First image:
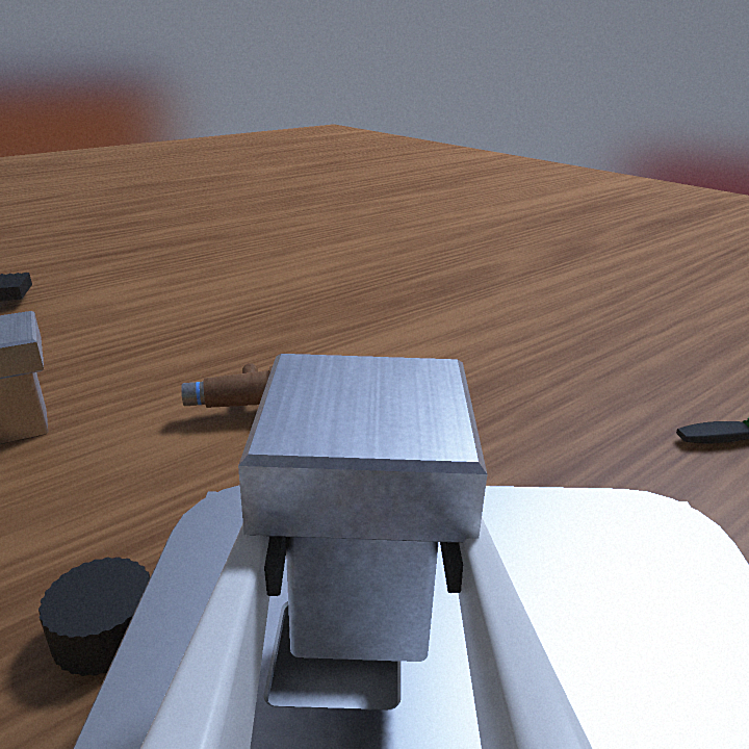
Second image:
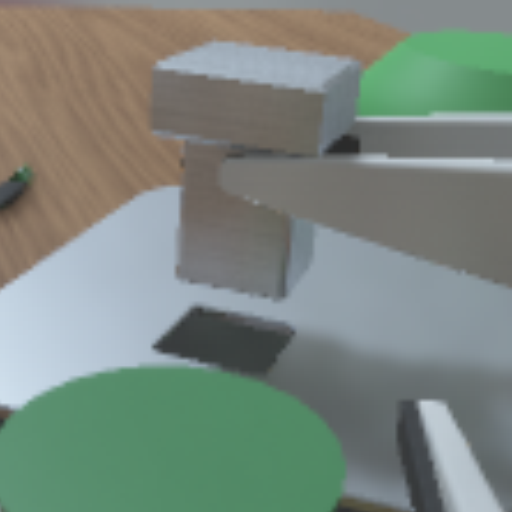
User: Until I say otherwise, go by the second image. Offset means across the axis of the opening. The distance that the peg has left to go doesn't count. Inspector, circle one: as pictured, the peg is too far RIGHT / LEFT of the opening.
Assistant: Right
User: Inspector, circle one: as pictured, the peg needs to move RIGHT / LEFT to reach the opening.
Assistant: Left
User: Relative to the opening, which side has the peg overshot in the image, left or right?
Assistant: Right
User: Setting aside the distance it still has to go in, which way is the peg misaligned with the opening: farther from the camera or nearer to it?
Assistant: Farther
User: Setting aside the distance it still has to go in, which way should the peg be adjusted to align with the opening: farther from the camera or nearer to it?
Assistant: Nearer
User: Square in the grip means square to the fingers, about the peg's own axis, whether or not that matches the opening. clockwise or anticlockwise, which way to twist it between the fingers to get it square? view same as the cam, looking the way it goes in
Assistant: anticlockwise
